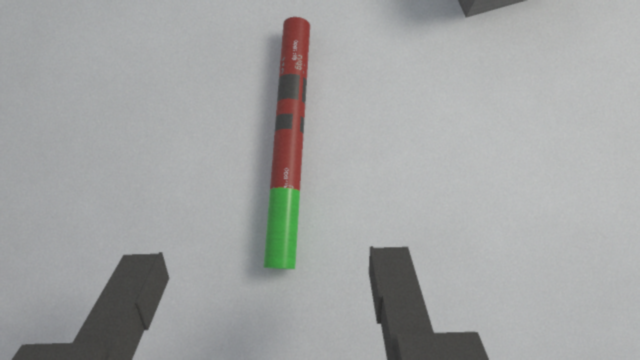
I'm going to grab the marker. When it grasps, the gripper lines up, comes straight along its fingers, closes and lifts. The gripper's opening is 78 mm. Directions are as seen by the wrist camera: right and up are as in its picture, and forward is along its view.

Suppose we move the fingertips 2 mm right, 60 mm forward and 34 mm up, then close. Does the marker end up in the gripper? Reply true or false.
true
